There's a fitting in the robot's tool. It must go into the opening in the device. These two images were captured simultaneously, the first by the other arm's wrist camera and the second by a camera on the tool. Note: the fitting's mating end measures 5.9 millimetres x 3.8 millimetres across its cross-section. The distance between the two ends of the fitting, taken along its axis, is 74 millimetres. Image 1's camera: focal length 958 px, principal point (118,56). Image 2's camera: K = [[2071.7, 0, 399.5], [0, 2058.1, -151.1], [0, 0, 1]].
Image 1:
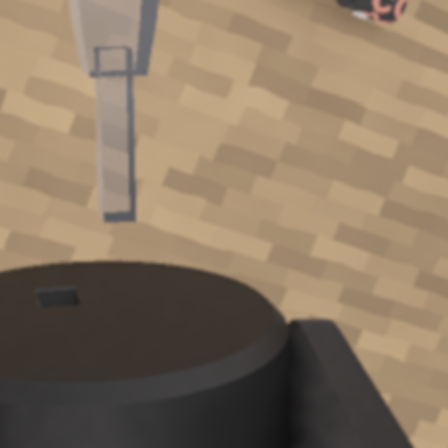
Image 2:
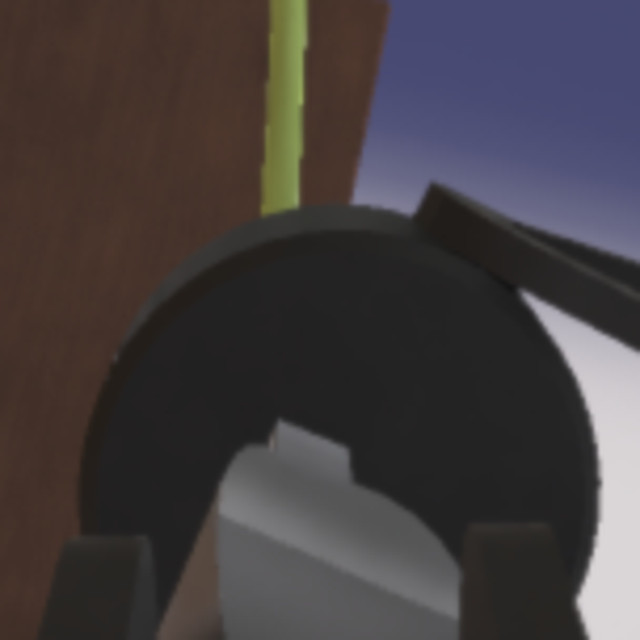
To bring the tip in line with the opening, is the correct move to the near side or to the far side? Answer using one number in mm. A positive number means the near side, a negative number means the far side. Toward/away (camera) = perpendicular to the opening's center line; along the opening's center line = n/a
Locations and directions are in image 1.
0.3
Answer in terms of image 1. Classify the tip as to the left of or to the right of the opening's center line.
right
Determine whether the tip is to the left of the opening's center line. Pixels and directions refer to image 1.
no
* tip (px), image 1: (117,217)
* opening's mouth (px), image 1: (58,296)
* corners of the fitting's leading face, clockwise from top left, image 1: (98,212), (129,210), (136,221), (103,223)
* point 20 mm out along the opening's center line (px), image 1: (53,127)
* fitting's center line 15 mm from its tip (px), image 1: (113,89)
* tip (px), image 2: (303,455)
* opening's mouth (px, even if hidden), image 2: (265,507)
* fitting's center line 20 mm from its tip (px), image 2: (305,526)
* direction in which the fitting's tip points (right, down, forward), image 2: [-0.05, 0.05, 1.00]
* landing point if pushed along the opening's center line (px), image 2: (302,429)
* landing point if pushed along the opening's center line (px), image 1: (118,293)
